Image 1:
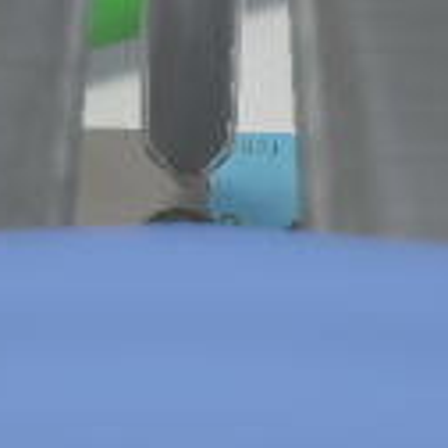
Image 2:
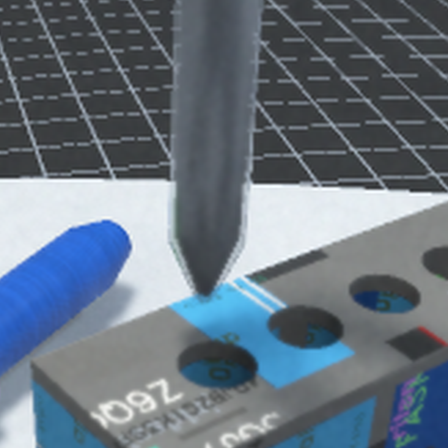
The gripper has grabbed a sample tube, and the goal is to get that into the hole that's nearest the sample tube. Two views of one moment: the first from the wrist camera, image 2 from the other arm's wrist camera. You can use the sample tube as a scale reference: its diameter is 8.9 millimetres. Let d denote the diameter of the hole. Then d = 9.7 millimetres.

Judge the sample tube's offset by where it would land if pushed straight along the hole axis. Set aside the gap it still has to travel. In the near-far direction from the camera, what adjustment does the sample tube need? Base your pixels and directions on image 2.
Move it nearer the camera.
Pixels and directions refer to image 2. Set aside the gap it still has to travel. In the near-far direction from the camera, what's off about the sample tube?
It's too far from the camera.
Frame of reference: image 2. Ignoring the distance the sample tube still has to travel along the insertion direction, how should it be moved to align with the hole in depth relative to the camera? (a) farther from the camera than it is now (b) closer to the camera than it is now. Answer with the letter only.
b
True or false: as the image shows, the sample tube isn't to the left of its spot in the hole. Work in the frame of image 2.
False
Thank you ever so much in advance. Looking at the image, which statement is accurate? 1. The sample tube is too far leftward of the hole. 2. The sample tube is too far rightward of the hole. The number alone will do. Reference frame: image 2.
1
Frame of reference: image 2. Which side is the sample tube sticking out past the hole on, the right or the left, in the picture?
left
